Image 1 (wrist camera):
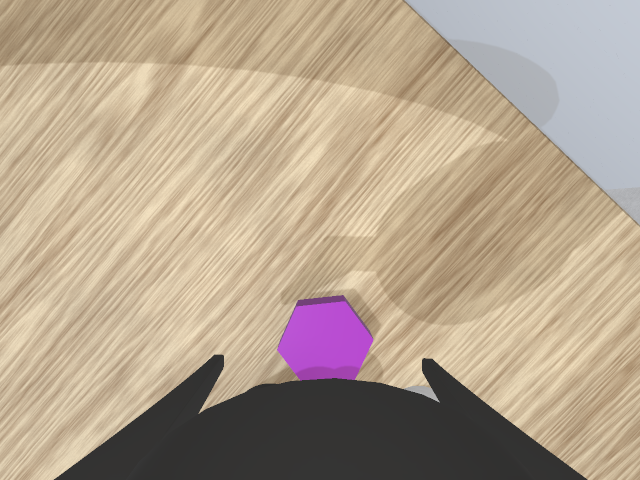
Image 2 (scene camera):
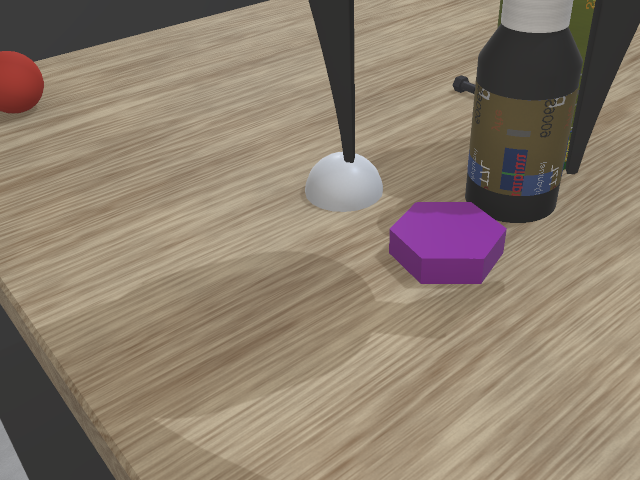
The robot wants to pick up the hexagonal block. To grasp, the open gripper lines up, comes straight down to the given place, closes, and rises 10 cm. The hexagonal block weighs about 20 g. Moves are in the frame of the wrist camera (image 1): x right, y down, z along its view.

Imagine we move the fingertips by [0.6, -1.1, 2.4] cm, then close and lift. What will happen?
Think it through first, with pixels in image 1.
Open fingertips: [250, 321] and [420, 324]
Their height above the table: 2.3 cm
Way in: clear.
Between the pads: nothing. They close 1.0 cm short of it.
Answer: The fingers miss it, and close on air.
